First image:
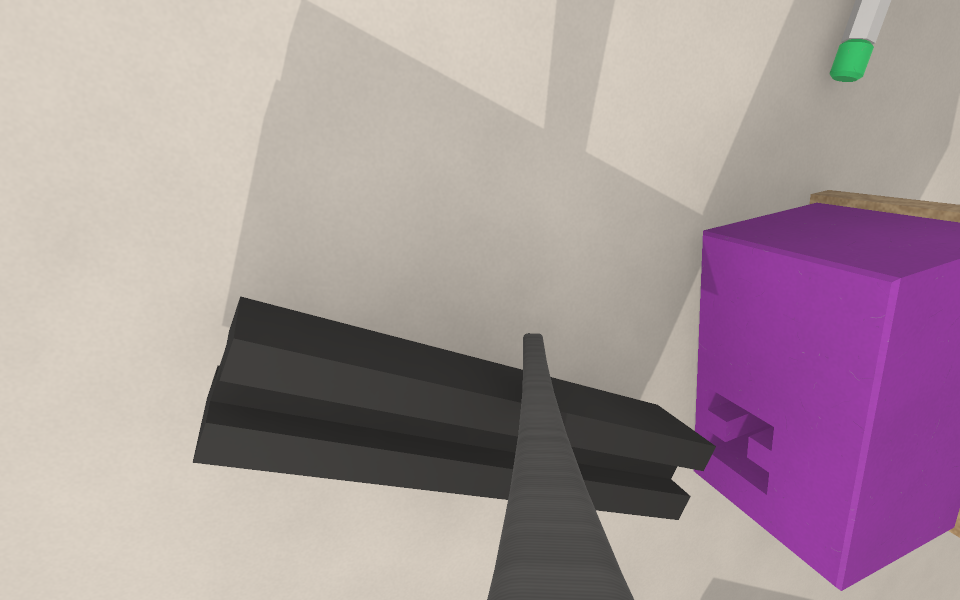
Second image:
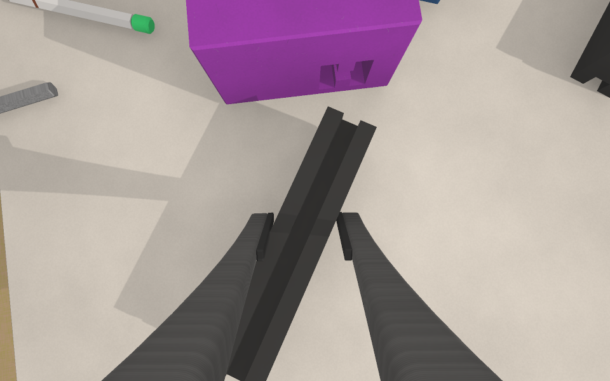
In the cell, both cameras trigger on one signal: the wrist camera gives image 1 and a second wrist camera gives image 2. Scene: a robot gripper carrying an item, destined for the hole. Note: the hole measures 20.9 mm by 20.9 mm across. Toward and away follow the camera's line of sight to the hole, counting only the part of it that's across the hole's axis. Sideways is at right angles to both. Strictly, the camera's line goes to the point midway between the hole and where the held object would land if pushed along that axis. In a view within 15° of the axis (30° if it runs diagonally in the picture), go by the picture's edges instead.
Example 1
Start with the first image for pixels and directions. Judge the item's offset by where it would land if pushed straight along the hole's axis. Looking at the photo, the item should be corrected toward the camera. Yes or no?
Yes
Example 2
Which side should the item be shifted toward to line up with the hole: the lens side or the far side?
the lens side
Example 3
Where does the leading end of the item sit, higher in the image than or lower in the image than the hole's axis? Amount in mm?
1.8 mm higher
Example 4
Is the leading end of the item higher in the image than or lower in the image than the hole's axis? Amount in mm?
1.8 mm higher
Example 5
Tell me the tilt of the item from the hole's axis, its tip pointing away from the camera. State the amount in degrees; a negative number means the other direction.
23.9
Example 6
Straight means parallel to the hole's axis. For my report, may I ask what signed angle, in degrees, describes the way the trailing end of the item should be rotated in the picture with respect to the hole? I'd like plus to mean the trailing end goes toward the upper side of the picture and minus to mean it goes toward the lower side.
-20.3°
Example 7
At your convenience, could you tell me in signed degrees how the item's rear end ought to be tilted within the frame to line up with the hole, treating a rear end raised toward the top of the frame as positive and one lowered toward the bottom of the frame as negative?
-20.3°
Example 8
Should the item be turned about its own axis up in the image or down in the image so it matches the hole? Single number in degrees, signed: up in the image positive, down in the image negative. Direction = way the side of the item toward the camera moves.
0.0
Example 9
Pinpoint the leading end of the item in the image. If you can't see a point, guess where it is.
x=667, y=459
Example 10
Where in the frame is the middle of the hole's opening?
x=736, y=439
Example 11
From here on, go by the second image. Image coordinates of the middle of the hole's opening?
x=344, y=75
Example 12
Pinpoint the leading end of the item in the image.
x=348, y=125
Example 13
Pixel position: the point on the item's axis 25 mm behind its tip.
x=324, y=179
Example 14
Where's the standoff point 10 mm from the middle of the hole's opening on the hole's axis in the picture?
x=347, y=98
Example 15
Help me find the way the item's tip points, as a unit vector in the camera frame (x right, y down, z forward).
[0.41, -0.90, 0.12]
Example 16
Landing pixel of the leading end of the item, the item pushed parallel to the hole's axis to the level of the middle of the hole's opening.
x=342, y=78
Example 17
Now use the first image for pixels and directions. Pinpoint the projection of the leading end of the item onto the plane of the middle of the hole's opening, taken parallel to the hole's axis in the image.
x=731, y=433
